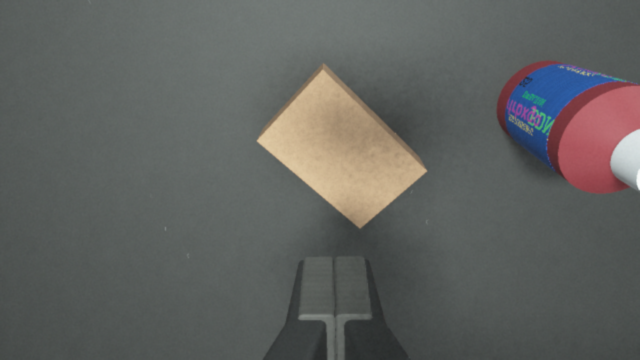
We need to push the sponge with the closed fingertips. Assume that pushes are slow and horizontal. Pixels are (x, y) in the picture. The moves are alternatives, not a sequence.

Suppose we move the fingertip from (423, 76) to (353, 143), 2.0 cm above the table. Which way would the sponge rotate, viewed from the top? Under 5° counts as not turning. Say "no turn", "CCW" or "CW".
no turn

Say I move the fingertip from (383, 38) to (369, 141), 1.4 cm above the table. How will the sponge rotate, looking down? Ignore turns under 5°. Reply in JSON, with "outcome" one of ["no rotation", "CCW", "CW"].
{"outcome": "CW"}

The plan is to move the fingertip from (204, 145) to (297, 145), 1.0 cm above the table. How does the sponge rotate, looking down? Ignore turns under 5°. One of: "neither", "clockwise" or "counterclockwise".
clockwise

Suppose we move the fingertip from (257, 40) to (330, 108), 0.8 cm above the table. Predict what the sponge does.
It slides, and turns clockwise by about 15° (seen from above).

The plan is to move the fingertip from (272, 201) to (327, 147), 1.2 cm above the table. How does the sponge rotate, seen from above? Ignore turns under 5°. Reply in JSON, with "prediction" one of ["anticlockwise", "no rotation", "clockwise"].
{"prediction": "clockwise"}

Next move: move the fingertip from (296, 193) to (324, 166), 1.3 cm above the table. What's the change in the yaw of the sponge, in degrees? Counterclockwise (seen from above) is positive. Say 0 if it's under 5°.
0
